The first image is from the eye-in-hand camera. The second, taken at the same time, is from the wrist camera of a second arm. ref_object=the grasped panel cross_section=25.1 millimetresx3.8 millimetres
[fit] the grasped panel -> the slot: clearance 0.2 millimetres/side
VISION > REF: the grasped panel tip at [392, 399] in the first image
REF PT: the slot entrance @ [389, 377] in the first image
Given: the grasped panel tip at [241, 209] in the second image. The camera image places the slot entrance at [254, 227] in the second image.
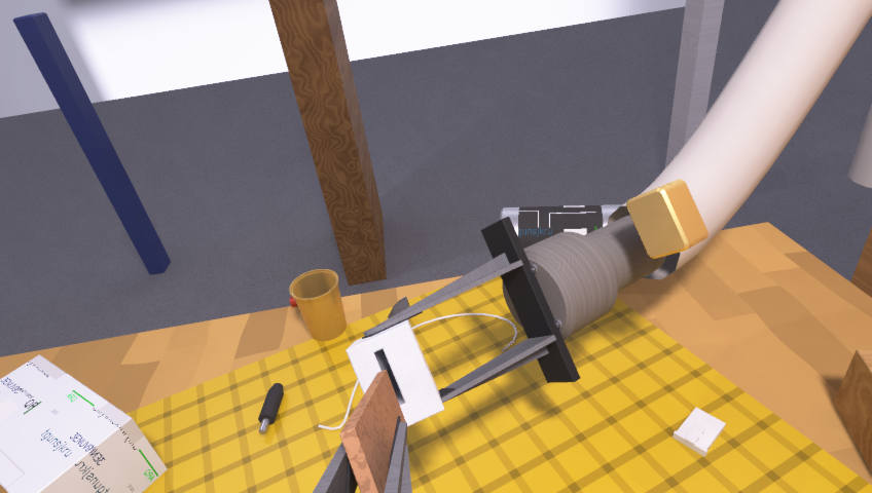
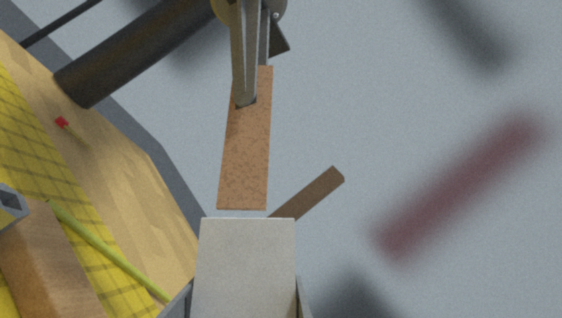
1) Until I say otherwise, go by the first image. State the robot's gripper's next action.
Swing the grasped panel's tail end 2 degrees right, pivoting on its leading end. Move the grasped panel 1.7 mm left and 7.2 mm toward the top of the picture. Then guide it straight in.
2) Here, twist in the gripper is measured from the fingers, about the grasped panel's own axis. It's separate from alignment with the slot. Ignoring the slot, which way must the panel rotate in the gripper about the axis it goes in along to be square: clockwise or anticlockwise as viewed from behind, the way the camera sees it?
clockwise
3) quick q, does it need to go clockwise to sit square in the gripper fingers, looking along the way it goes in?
yes
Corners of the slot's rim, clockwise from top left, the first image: [373, 352], [382, 348], [405, 403], [396, 407]
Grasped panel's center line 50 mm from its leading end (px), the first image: [382, 430]
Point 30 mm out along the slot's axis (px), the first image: [387, 391]
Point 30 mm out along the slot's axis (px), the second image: [257, 171]
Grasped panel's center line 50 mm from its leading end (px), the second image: [248, 126]
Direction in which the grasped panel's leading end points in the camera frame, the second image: [-0.03, 0.88, -0.48]
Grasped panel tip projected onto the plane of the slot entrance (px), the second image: [240, 227]
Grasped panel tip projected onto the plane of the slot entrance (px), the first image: [393, 394]
